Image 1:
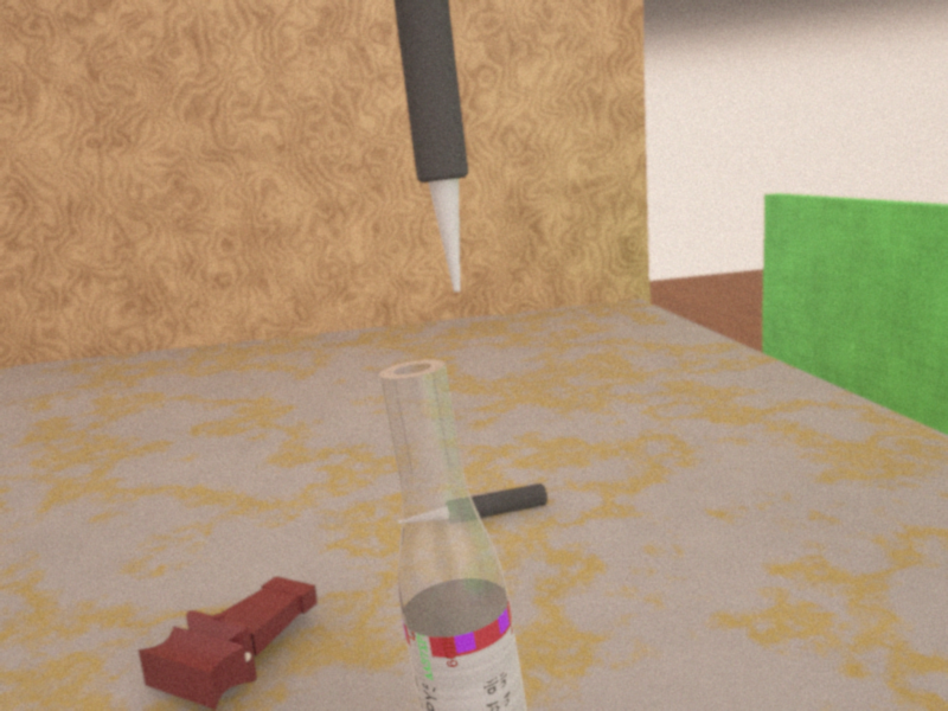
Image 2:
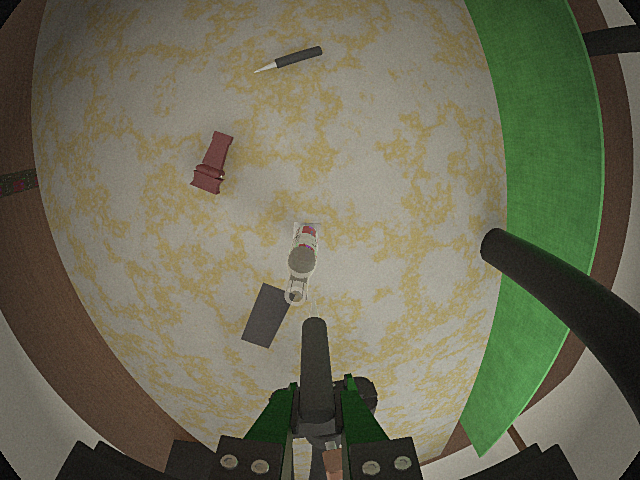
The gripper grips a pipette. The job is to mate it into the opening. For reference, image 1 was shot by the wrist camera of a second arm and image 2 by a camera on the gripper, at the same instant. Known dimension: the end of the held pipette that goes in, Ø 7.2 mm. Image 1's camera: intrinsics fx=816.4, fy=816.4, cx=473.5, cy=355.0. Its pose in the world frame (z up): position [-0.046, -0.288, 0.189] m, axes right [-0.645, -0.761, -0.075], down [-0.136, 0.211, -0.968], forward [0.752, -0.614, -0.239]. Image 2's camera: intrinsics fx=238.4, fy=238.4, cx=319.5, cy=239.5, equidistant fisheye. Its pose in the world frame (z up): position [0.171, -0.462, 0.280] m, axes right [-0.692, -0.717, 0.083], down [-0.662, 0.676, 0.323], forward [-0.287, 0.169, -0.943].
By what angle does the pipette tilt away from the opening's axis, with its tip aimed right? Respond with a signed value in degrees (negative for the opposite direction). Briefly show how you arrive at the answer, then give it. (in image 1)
Tip at (456, 290)
50 mm back along its center line: (430, 77)
If it were straight, that would be at (421, 78)
The difference has a component of 9.0 px right
At about 4.32 px/mm, that's 9.0 / 4.32 = 2.1 mm
Its tail end leans asin(2.1 / 50) = 2° that way, so its tip points left
Answer: -2
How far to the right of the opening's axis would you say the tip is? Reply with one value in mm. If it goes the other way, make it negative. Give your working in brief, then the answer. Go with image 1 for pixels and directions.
Tip at (456, 290), opening at (412, 368)
Gap along the axis ≈ 16.0 mm
Pushed straight in, it lands at (467, 353)
Its miss has a component of 56.8 px right
Scale that way ≈ 4.09 px/mm
Offset = 56.8 / 4.09 = 13.9 mm
Answer: 13.9
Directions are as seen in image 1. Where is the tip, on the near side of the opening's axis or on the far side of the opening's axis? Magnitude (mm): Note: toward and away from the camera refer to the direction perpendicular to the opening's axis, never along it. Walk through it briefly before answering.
Image 1: tip at (456, 290), opening at (412, 368)
Image 2: tip at (313, 299), opening at (295, 296)
Let g be the gap along the axis, d the offset away from image 1's camera, and s the offset to the right in image 1
s ≈ 13.9 mm
In image 1 it looks 16.8 mm out along the axis: 0.97 g + 0.23 d - 0.01 s = 16.8
In image 2 it looks -0.1 mm out along the axis: 0.54 g - 0.8 d - 0.28 s = -0.1
Solving: g = 16.0 mm, d = 6.1 mm
Answer: 6.1 mm to the far side
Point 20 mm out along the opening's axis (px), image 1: (397, 287)
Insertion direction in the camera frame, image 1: [0.16, 0.96, 0.22]
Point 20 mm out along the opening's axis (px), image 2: (292, 313)
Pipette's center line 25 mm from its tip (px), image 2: (314, 323)
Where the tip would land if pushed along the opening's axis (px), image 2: (314, 286)
